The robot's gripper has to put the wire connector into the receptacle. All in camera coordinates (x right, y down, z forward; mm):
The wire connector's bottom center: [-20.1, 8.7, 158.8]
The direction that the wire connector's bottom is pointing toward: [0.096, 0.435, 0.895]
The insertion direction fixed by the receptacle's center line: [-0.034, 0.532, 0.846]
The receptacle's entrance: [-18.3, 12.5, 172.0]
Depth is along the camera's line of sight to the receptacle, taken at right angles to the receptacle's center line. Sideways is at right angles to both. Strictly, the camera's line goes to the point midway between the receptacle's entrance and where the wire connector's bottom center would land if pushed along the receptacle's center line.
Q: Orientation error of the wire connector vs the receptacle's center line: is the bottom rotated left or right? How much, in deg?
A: right, 8.4°
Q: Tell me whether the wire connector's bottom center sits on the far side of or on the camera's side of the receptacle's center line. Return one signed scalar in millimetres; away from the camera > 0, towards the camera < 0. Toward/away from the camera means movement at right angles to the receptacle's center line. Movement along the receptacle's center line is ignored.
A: -3.4
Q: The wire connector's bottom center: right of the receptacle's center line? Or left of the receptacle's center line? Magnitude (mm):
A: left, 2.9 mm
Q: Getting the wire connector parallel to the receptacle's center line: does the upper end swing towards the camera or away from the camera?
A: away
